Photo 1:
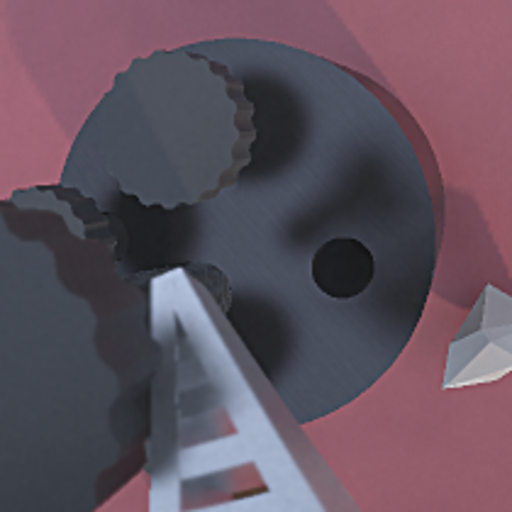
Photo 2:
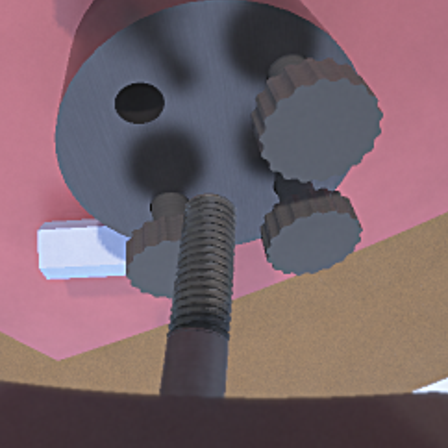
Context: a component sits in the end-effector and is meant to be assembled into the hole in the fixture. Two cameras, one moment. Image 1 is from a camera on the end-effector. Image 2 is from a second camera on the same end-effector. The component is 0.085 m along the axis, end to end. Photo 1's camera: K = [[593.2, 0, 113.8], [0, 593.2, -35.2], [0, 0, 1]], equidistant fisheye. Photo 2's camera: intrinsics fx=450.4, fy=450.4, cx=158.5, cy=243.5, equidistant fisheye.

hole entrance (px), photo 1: [342, 268]
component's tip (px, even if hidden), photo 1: [198, 294]
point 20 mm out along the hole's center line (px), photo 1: [324, 287]
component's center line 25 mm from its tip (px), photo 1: [158, 310]
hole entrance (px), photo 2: [139, 103]
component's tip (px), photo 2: [210, 210]
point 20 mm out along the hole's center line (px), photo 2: [141, 139]
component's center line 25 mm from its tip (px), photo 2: [204, 279]
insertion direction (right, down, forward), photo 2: [-0.06, -0.78, 0.63]
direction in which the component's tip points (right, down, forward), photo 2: [0.14, -0.80, 0.59]
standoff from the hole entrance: 38.8 mm
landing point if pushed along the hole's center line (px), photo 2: [195, 132]
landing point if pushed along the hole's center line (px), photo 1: [259, 259]
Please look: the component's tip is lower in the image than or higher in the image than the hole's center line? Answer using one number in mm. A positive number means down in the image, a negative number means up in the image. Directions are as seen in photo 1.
-1.9
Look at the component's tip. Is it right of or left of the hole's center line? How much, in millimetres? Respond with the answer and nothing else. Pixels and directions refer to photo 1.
23.7 mm left
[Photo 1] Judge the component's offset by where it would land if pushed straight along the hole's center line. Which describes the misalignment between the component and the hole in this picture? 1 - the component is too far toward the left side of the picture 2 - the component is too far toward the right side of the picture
1
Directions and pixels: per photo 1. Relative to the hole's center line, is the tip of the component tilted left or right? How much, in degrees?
9° left
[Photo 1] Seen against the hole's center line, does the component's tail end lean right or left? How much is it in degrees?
9° right
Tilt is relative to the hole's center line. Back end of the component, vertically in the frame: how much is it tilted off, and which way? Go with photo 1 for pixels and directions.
8°, up
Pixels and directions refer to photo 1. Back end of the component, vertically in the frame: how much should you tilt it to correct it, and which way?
8°, down
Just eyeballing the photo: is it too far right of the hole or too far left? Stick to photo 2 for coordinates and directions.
It's too far right.
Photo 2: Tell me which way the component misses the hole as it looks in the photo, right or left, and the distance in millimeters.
Right, 17.9 millimeters
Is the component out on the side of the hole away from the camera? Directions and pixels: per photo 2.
Yes
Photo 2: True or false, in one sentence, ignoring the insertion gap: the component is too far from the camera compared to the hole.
True, it is too far from the camera.
